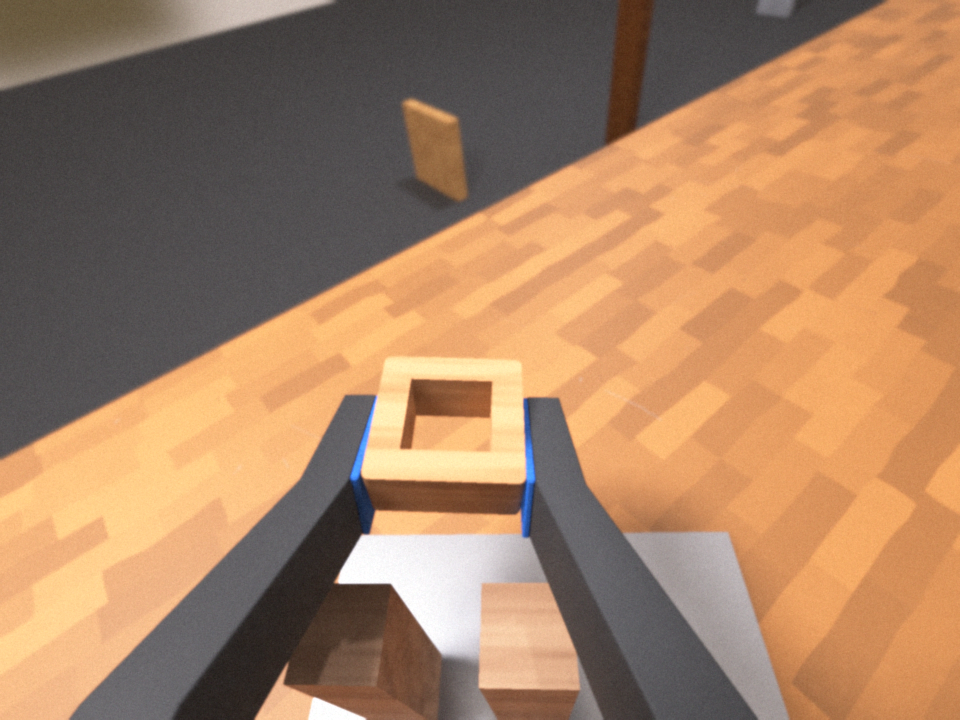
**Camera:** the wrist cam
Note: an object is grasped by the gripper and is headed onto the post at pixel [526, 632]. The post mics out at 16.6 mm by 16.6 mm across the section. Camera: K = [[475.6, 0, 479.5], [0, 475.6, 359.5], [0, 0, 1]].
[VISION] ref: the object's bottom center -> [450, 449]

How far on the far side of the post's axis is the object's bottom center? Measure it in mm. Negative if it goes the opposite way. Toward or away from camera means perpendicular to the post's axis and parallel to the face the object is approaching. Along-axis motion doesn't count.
+38.5
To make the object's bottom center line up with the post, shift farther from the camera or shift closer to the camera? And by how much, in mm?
closer, 38.5 mm
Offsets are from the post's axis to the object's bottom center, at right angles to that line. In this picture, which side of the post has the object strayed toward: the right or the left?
It has strayed toward the left.
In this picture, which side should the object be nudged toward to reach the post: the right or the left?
It should be nudged toward the right.
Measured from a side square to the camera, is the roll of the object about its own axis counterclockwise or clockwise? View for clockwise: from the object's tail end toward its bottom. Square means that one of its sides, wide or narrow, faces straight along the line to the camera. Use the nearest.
clockwise
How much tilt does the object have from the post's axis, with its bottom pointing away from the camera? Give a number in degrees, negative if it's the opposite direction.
+1
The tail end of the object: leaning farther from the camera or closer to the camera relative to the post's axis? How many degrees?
closer, 1 deg
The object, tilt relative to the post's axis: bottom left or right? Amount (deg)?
left, 6 deg
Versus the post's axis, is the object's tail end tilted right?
yes
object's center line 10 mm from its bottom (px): [449, 423]
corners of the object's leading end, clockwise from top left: [393, 393], [516, 397], [520, 516], [371, 511]
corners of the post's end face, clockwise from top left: [481, 582], [569, 582], [579, 689], [478, 688]
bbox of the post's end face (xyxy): [478, 582, 579, 689]
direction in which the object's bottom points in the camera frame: [-0.02, 0.67, 0.74]
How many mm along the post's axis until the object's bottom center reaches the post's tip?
Hard to tell when looking along the axis: roughly 0 to 6 mm. A side view would settle it.
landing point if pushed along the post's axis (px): [452, 456]
